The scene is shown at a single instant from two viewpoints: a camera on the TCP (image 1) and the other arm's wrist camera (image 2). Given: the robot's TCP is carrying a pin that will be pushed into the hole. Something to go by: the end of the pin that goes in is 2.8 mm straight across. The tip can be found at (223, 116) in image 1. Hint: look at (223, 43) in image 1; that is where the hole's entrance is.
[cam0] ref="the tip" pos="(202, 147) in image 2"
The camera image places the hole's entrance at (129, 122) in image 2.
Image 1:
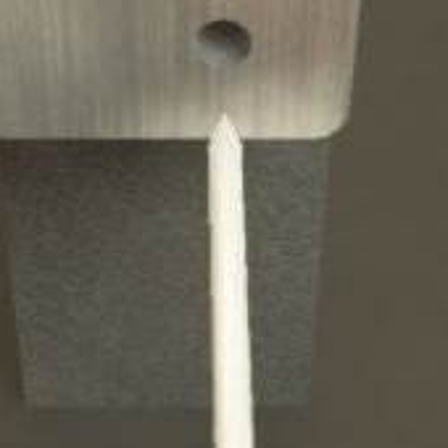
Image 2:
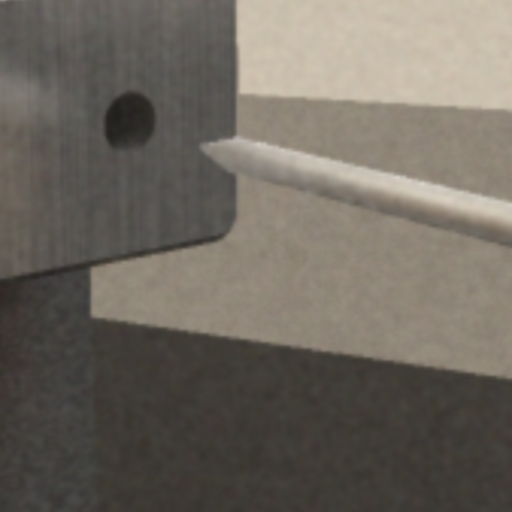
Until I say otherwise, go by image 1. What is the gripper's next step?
It's lined up and straight, so slide it straight in.
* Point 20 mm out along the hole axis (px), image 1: (227, 187)
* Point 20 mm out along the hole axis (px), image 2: (286, 161)
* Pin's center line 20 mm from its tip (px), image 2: (380, 192)
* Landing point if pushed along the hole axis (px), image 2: (129, 128)
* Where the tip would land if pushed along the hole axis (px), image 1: (221, 47)
